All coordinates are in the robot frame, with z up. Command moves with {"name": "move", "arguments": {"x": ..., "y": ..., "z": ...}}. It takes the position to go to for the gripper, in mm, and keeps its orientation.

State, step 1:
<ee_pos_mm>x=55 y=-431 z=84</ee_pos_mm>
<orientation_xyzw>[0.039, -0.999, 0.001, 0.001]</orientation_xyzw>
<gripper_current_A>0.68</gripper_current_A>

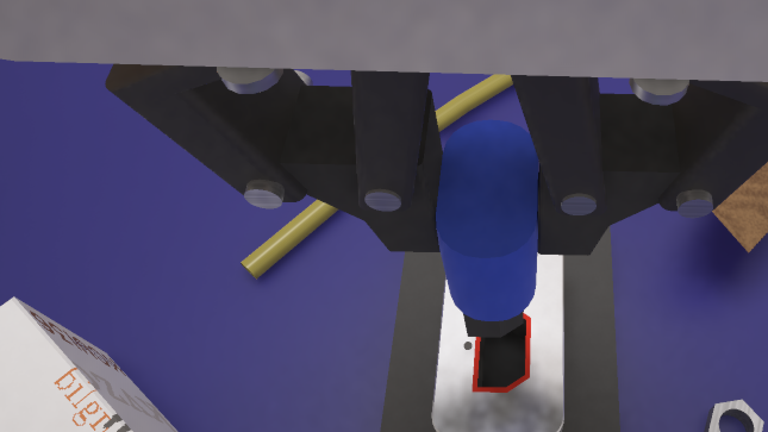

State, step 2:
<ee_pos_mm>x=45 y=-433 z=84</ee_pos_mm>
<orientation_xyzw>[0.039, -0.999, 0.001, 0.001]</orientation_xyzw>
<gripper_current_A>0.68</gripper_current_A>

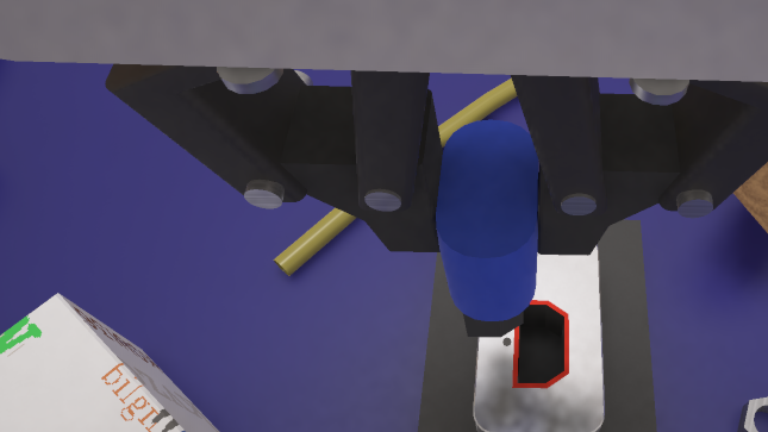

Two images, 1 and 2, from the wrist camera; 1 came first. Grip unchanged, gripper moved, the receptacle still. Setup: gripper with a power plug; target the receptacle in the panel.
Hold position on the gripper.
{"name": "move", "arguments": {"x": 45, "y": -433, "z": 84}}
